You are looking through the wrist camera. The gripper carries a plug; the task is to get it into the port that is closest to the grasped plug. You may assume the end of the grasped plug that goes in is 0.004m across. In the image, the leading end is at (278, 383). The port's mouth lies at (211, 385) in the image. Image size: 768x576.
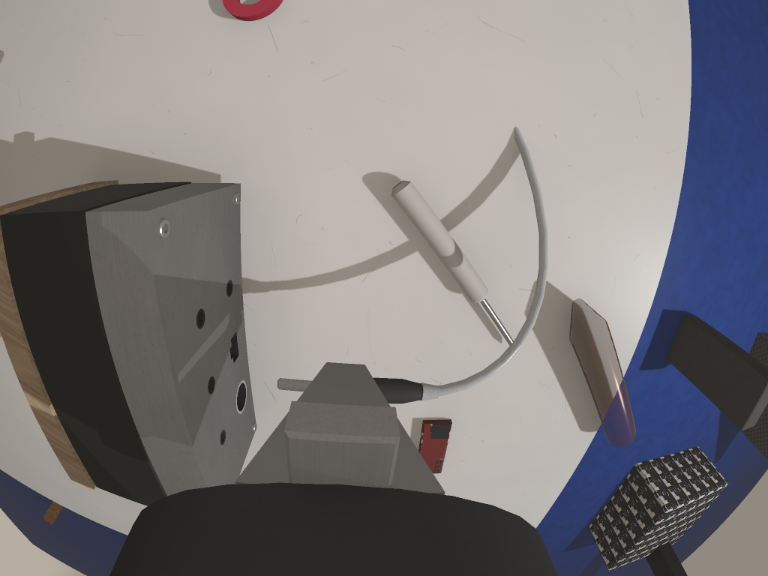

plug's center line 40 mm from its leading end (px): (394, 391)
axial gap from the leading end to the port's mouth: 25.4 mm
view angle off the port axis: 67 deg
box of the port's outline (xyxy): [208, 379, 213, 391]
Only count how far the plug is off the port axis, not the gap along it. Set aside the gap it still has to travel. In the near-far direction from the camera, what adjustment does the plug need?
Move it farther from the camera.
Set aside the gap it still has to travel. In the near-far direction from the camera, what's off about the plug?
It's too near the camera.
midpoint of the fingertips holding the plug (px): (344, 383)
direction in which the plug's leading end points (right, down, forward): [-0.99, -0.07, -0.09]
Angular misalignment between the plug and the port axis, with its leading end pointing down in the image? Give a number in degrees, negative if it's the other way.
1
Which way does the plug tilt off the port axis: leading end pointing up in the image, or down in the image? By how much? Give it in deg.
down, 1 deg
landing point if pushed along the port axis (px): (210, 374)
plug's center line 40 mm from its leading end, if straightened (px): (394, 393)
